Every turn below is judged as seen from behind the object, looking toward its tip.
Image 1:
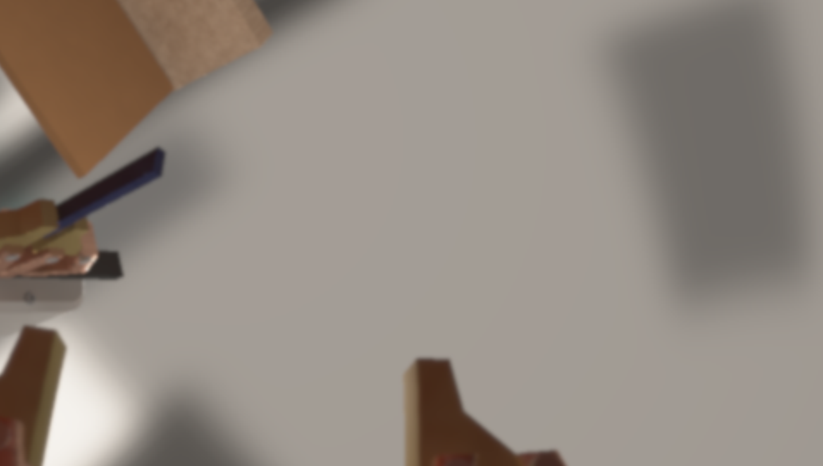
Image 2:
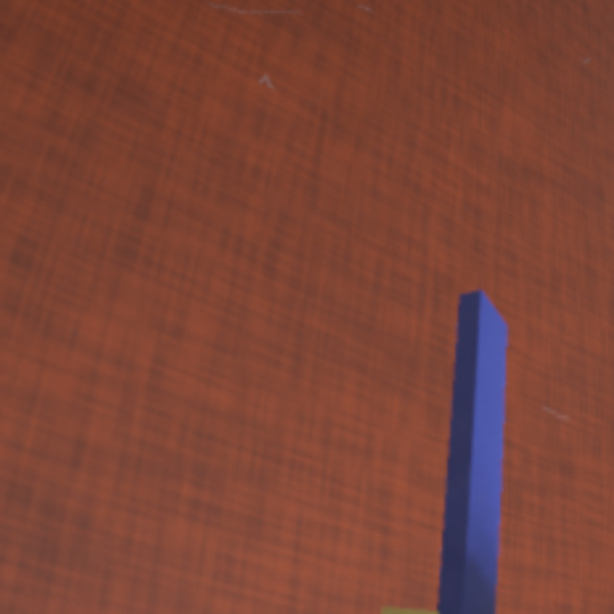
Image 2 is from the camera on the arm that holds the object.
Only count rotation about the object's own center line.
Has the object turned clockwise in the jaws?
no

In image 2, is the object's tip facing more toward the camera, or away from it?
away

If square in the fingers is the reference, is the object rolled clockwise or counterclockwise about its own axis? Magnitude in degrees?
counterclockwise, 26 deg
